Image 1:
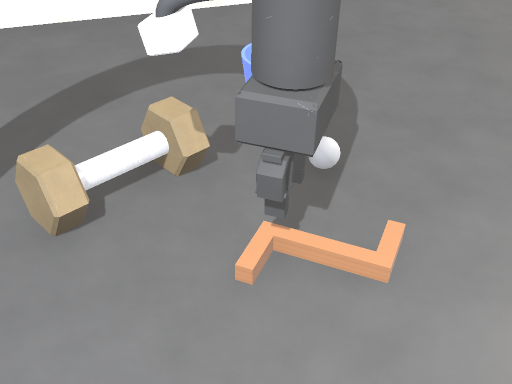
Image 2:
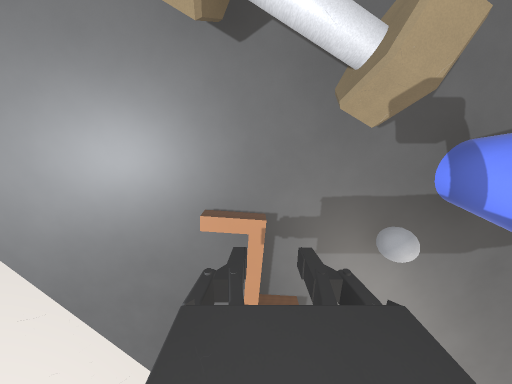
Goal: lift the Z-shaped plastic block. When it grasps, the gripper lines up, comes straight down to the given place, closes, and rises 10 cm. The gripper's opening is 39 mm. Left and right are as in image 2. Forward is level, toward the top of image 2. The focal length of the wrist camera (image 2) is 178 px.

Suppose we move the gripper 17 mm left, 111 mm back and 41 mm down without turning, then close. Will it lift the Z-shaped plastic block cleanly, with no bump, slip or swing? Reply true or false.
false
